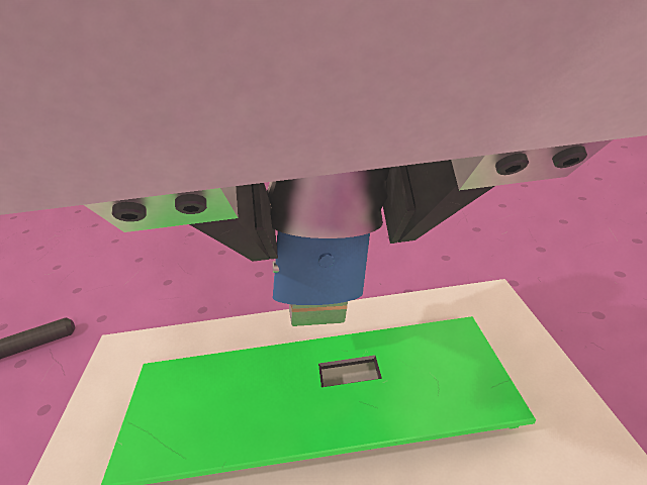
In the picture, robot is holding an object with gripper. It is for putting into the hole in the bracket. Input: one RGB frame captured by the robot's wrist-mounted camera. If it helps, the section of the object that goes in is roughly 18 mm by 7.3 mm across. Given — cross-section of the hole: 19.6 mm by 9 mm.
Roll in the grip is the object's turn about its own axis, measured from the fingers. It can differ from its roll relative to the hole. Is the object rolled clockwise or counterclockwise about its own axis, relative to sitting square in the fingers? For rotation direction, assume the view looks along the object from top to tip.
Counterclockwise
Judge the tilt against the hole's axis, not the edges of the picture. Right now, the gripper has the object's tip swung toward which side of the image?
Left
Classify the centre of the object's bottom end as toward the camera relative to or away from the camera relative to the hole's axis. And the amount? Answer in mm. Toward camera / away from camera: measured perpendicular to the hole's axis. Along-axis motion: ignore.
Away, 5.4 mm
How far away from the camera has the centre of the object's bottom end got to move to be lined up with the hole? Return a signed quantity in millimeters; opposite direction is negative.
-5.4
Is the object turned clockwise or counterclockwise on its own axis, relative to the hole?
Counterclockwise
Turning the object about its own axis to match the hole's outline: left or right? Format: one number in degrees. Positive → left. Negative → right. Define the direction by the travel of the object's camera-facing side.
4
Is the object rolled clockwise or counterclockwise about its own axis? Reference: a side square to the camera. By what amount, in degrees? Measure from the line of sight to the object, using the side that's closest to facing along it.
Counterclockwise, 13°
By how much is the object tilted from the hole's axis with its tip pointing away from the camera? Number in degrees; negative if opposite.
-1
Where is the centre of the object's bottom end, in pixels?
(316, 317)
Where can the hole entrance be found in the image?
(349, 370)
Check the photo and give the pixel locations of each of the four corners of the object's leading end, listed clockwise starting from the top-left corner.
(290, 312), (338, 309), (343, 322), (292, 326)
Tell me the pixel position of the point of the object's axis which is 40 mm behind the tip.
(326, 212)
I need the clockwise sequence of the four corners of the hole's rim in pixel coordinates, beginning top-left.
(320, 364), (373, 357), (379, 376), (323, 385)
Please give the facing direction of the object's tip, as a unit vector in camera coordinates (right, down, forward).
[-0.08, 0.85, 0.52]
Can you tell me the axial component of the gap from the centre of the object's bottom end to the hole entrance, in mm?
22.2 mm
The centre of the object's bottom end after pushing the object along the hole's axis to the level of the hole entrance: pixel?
(322, 361)
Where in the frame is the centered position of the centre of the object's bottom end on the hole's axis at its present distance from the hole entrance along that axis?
(345, 325)
